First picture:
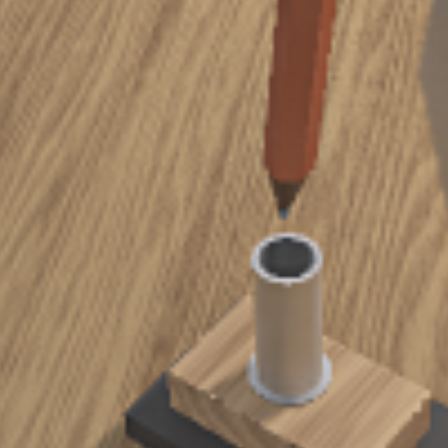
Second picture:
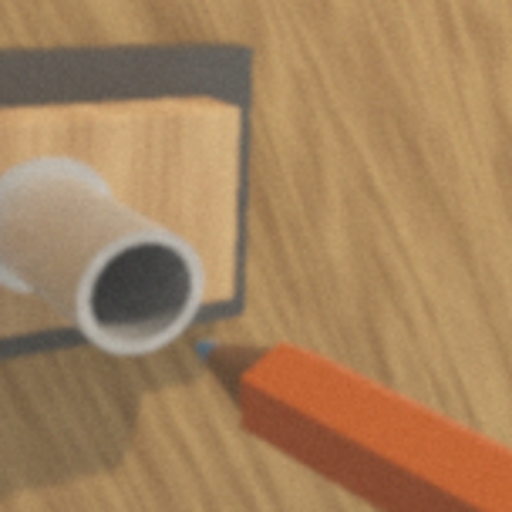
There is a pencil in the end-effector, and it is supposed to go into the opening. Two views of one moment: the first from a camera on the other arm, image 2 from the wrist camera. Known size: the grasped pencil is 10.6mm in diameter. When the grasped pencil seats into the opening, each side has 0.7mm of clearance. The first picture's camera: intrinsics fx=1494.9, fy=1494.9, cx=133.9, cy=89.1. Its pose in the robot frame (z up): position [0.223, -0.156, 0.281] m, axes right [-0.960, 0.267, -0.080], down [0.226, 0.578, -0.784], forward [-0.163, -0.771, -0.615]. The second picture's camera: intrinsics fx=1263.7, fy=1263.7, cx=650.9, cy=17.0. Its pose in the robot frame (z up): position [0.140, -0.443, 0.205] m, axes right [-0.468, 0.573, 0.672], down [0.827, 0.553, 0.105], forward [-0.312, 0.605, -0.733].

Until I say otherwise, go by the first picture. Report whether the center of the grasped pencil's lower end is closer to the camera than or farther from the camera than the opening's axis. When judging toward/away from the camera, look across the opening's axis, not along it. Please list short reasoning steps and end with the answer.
The first picture: leading end at [282, 218], opening at [286, 257]
The second picture: leading end at [199, 346], opening at [142, 292]
Let g be the gap along the axis, d the offset away from the first picture's camera, and s the offset to the right in the first picture
s ≈ -0.7 mm
In the first picture it looks 8.0 mm out along the axis: 0.71 g + 0.7 d = 8.0
In the second picture it looks 8.6 mm out along the axis: 0.45 g - 0.87 d + 0.19 s = 8.6
Solving: g = 14.0 mm, d = -2.8 mm
So: Closer

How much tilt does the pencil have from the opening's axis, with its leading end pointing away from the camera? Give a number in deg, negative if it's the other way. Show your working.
If it were straight, the pencil would be seen about 47° from end-on
It's seen about 42° from end-on
Its rear end leans 47 - 42 = 5° closer to the camera, so its leading end points farther from the camera
So: 5

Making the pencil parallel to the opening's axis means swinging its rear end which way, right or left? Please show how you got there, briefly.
Leading end at [282, 218]
50 mm back along its center line: [303, 32]
If it were straight, that would be at [277, 17]
The difference has a component of 25.4 px right
At about 5.55 px/mm, that's 25.4 / 5.55 = 4.6 mm
Its rear end leans asin(4.6 / 50) = 5° that way, so its leading end points left
So: Left

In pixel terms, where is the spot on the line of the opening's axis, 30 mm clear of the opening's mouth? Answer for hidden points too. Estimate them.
[284, 149]

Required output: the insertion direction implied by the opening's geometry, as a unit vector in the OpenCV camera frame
[0.08, 0.78, 0.62]

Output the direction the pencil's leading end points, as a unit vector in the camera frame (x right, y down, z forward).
[-0.01, 0.73, 0.69]

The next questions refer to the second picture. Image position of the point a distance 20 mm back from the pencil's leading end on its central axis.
[304, 403]

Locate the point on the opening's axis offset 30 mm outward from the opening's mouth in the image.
[254, 370]

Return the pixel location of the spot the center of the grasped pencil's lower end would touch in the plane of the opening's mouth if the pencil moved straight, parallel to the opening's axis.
[151, 312]

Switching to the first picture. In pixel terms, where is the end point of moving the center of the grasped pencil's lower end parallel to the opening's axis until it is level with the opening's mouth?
[284, 267]

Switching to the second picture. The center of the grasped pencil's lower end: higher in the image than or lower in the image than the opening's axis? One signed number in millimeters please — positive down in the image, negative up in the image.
2.7

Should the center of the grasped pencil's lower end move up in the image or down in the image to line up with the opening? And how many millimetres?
2.7 mm up
